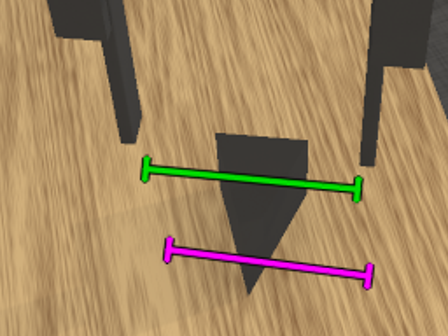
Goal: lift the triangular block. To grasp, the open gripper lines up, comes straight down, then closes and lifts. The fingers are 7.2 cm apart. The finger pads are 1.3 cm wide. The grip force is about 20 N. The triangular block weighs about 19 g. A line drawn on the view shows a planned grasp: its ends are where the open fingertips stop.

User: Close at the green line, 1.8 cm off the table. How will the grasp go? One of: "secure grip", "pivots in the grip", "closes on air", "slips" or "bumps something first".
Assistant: secure grip
